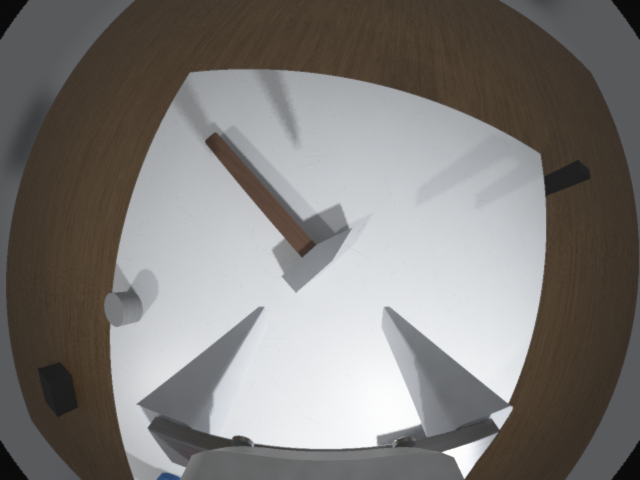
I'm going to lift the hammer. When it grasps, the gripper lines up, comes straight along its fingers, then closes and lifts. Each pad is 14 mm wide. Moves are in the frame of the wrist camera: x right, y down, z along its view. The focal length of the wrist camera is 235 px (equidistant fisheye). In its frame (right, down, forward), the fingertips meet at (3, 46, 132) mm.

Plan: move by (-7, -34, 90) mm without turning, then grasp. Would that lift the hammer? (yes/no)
no

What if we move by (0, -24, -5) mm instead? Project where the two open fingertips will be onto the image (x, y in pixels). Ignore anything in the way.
(262, 279) and (386, 279)

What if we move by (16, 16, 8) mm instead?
(294, 337) and (400, 335)
